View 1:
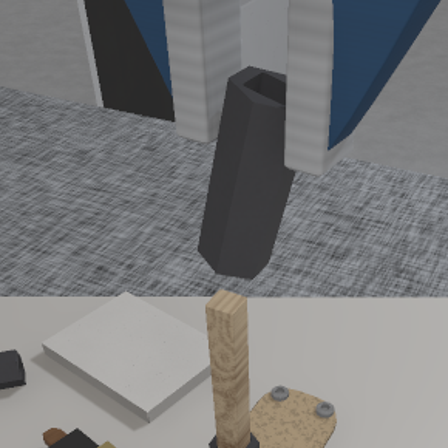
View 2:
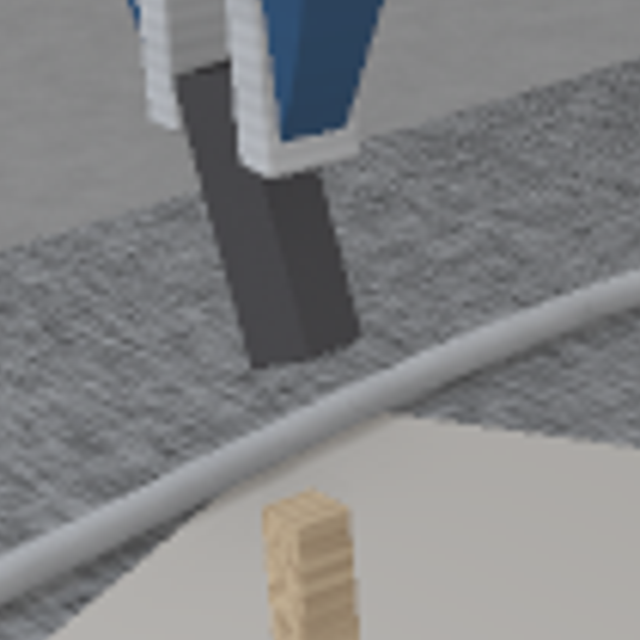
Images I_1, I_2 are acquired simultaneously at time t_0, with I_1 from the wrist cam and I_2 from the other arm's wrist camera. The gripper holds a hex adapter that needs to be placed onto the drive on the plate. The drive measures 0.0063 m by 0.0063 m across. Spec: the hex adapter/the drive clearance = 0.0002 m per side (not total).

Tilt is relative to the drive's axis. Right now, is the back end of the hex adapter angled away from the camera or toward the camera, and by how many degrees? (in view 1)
Toward the camera, 4 degrees
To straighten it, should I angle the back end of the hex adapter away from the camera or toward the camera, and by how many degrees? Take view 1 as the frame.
Away from the camera, 4 degrees
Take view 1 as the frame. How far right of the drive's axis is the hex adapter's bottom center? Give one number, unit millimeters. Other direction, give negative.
1.7
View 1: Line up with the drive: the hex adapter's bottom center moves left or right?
Left
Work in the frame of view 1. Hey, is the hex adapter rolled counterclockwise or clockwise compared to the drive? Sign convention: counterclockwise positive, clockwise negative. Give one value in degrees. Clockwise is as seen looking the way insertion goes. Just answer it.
2
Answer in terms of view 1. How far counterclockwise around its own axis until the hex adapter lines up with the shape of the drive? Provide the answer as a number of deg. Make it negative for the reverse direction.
-2
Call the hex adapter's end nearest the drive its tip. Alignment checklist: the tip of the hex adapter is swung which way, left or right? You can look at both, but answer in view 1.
left
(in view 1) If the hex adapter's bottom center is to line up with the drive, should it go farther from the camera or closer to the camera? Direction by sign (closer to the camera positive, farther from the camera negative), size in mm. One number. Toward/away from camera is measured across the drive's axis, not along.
-6.3
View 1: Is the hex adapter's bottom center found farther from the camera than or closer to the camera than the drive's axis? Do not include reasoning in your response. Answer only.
Closer
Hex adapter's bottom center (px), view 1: (233, 257)
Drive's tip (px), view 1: (226, 301)
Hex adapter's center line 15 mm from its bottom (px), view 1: (252, 176)
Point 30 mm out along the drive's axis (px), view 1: (217, 144)
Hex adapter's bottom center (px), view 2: (304, 349)
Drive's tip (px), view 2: (305, 508)
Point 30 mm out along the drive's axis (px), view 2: (279, 207)
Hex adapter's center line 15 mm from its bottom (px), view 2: (264, 197)
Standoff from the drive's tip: 13.6 mm
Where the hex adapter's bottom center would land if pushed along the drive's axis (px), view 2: (315, 479)
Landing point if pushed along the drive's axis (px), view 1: (235, 321)
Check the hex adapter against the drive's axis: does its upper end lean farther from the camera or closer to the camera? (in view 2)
Farther
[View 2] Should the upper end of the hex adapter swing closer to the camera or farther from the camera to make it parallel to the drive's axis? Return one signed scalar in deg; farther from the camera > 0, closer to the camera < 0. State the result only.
-10
